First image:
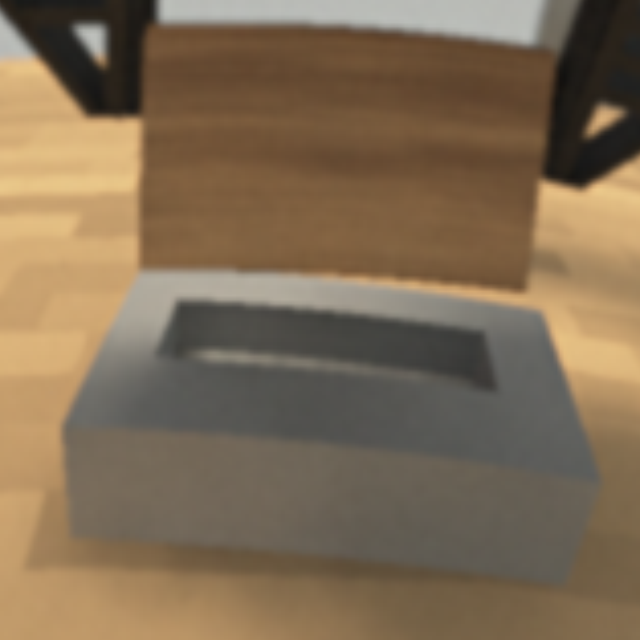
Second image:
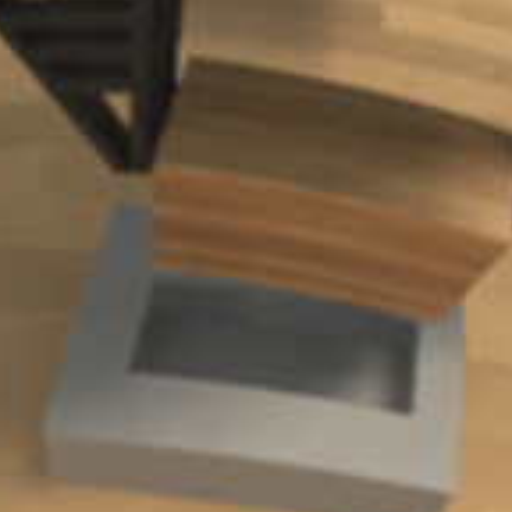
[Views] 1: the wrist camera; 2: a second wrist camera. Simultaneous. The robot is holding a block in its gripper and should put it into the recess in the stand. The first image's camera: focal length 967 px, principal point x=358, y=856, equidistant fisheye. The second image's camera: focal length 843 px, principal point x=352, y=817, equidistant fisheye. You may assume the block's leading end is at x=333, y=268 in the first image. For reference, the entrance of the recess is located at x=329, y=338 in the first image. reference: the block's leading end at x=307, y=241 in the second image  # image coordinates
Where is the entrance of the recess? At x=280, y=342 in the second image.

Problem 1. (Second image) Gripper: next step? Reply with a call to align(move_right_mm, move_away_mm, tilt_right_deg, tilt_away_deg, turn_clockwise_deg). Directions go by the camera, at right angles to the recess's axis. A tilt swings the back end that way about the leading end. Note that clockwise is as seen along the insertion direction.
align(-0.4, -8.2, -4, 16, 0)
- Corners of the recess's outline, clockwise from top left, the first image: x=177, y=298, x=484, y=331, x=498, y=392, x=153, y=356
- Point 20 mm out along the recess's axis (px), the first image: x=352, y=171
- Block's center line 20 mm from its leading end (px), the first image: x=347, y=75
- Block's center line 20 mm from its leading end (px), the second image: x=342, y=158
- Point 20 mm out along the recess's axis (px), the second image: x=304, y=240
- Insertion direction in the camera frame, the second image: [-0.20, 0.09, 0.98]
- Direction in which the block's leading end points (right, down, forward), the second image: [-0.22, -0.19, 0.96]
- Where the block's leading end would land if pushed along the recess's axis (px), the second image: x=293, y=298
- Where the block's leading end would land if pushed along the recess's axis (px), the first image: x=320, y=369
